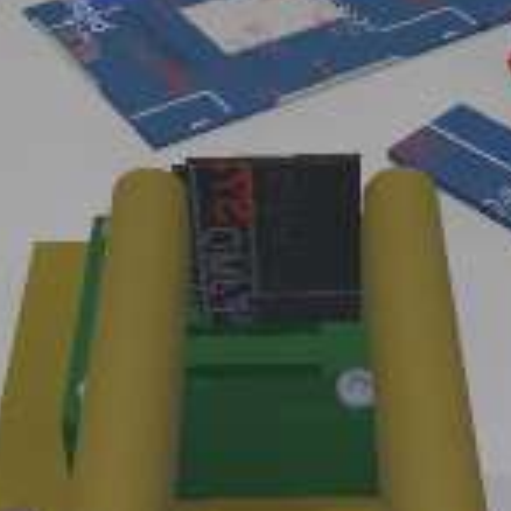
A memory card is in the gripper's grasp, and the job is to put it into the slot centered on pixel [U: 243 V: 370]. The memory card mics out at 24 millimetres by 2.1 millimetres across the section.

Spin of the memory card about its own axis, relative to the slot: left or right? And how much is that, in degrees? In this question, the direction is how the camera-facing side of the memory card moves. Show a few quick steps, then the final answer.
Across its lower end, its midline runs from (202, 322) to (359, 316)
Matched to the slot, that would run from (202, 322) to (359, 317)
So it's rolled about 0°
Answer: 0°
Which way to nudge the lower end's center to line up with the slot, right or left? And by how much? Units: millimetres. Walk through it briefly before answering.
Lower end at (281, 319), slot at (243, 370)
Gap along the axis ≈ 11.3 mm
Pushed straight in, it lands at (281, 370)
Its miss has a component of 37.7 px right
Scale that way ≈ 6.33 px/mm
Offset = 37.7 / 6.33 = 6.0 mm
Answer: 6.0 mm left
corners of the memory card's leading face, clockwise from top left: (202, 317), (359, 311), (359, 321), (202, 327)
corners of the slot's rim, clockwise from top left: (165, 365), (321, 363), (322, 376), (164, 378)
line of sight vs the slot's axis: 44°
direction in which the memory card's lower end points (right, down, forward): [-0.01, 0.73, 0.68]
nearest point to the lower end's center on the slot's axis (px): (242, 319)
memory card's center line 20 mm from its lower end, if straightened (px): (280, 219)
